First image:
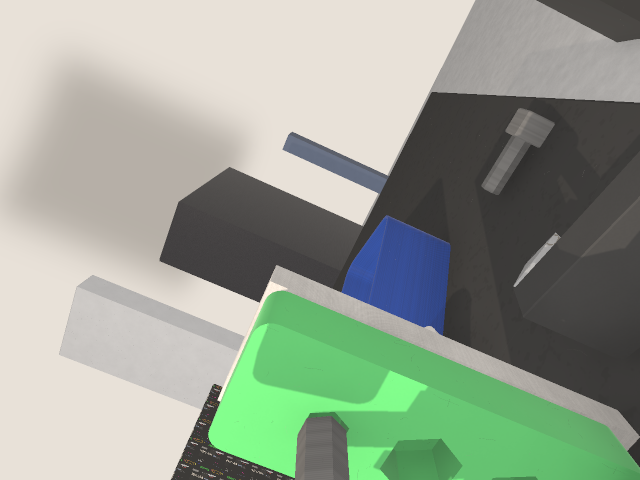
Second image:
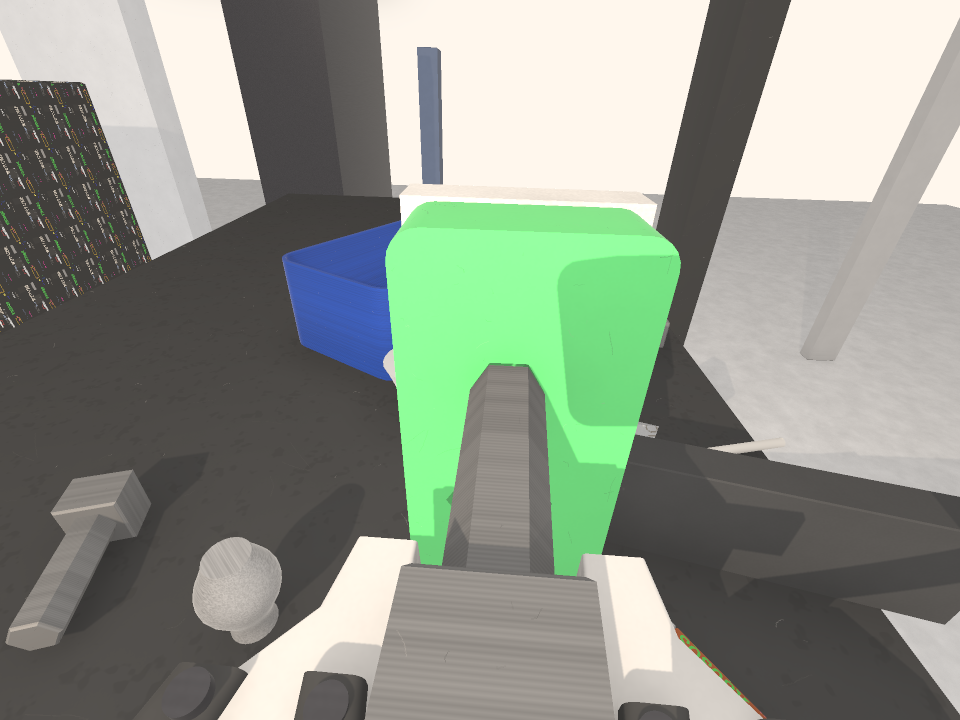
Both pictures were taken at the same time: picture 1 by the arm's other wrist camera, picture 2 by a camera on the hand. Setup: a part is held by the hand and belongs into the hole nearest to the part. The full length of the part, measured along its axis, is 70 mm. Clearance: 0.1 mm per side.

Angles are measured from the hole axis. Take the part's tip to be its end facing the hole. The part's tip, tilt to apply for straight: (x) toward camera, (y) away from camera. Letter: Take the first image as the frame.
y

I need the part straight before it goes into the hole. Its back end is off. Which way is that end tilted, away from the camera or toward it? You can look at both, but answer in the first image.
Away from the camera.

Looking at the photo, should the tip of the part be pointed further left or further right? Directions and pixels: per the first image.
It should be pointed further right.

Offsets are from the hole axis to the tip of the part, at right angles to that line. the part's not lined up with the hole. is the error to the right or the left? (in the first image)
to the left

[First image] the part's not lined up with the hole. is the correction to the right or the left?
to the right

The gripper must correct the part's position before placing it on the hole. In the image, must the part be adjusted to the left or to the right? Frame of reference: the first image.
To the right
